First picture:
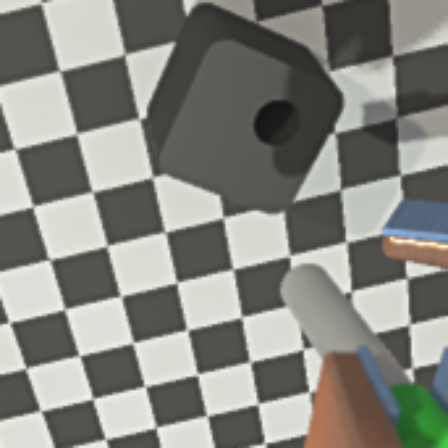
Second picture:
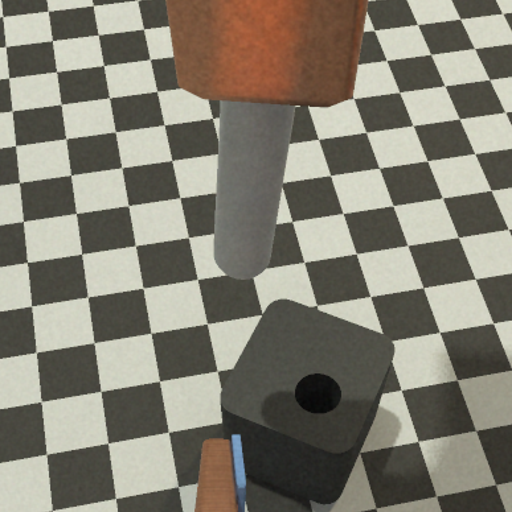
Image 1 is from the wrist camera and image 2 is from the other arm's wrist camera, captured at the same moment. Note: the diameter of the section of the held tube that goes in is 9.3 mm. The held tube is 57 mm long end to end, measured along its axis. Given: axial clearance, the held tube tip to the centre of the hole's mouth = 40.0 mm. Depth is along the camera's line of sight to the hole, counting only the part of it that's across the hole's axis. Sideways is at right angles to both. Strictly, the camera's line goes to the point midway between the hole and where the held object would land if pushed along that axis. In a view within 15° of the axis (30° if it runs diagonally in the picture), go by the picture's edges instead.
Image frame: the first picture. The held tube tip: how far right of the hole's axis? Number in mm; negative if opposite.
-9.1

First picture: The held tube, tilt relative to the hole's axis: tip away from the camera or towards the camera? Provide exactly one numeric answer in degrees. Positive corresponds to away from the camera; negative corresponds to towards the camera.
3

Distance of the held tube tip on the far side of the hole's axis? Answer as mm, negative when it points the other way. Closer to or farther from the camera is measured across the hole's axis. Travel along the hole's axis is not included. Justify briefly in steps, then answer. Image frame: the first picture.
The first picture: tip at (303, 284), hole at (276, 123)
The second picture: tip at (241, 257), hole at (318, 393)
Let g be the gap along the axis, d the offset away from the first picture's camera, and s the offset to the right in the first picture
s ≈ -9.1 mm
In the first picture it looks 27.2 mm out along the axis: 0.41 g + 0.91 d + 0.05 s = 27.2
In the second picture it looks 20.1 mm out along the axis: 0.51 g - 0.52 d - 0.69 s = 20.1
Solving: g = 39.8 mm, d = 12.5 mm
Answer: 12.5

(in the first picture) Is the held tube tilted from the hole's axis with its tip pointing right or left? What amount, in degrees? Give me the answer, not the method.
6 deg left

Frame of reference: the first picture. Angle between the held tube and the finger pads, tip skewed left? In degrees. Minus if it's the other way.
3
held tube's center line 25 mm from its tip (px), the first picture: (349, 349)
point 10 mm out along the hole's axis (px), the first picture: (286, 141)
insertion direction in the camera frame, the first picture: [-0.10, -0.58, 0.81]
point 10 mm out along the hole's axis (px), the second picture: (321, 368)
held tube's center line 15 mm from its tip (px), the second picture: (248, 193)
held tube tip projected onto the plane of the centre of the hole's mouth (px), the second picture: (245, 384)
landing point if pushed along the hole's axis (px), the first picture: (262, 192)
